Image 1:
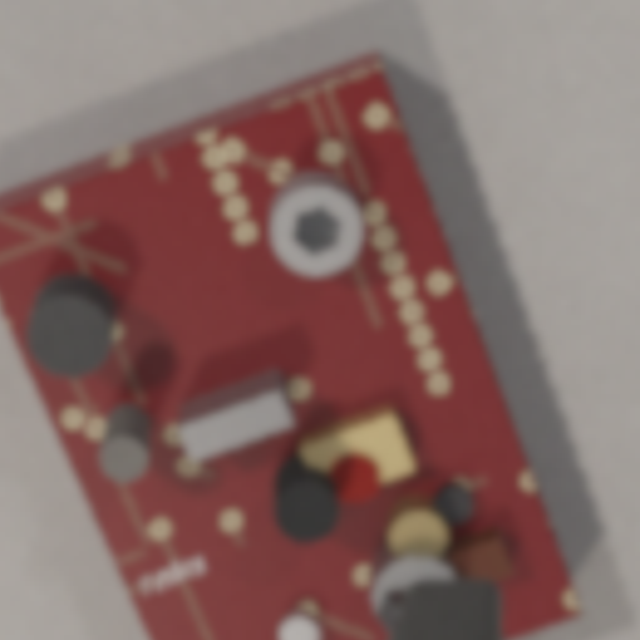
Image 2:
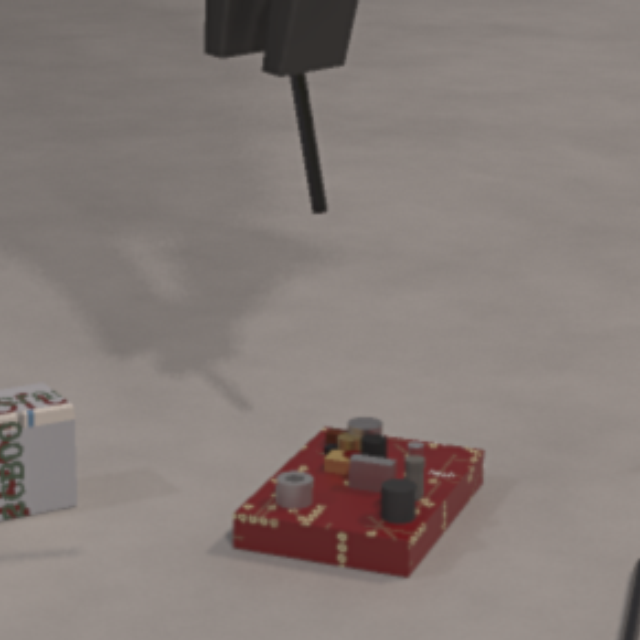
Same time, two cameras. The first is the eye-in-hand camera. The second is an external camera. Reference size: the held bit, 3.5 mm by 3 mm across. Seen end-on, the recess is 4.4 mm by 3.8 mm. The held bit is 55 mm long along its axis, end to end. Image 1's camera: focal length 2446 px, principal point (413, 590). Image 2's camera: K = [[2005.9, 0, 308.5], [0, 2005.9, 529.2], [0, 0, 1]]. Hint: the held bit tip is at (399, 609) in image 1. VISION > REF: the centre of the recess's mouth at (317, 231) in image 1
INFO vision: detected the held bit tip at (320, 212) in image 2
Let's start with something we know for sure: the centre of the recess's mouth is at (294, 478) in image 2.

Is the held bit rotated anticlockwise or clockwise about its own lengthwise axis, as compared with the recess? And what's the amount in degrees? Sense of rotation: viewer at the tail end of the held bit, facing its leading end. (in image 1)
Hard to tell from this view: somewhere between 20° clockwise and 9° anticlockwise. I'd look again from closer, or from another side.
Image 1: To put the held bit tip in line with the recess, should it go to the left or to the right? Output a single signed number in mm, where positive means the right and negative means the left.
-2.4
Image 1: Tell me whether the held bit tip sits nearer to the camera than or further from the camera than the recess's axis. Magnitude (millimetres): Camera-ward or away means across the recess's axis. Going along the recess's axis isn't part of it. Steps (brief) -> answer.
Image 1: leading end at (399, 609), recess at (317, 231)
Image 2: leading end at (320, 212), recess at (294, 478)
Let g be the gap along the axis, d the offset away from image 1's camera, and s the offset to the right in image 1
s ≈ 2.4 mm
In image 1 it looks 24.5 mm out along the axis: 0.26 g + 0.97 d - 0.02 s = 24.5
In image 2 it looks 52.7 mm out along the axis: 0.93 g + 0.31 d + 0.21 s = 52.7
Solving: g = 52.4 mm, d = 11.3 mm
So: further, 11.3 mm
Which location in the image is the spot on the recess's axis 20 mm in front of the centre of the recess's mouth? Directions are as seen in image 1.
(324, 300)
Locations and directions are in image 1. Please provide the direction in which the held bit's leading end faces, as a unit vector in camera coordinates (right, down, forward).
[-0.24, -0.32, 0.92]
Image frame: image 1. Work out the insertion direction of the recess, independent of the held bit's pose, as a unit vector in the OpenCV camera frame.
[-0.06, -0.39, 0.92]
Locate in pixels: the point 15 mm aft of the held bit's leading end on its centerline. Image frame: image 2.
(308, 137)
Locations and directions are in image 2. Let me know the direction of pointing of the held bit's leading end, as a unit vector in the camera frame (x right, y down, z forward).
[0.16, 0.93, 0.34]
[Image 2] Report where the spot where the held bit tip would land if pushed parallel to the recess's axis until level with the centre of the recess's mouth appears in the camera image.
(316, 459)
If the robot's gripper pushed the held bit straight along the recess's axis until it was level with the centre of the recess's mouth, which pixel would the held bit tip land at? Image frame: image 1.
(363, 359)
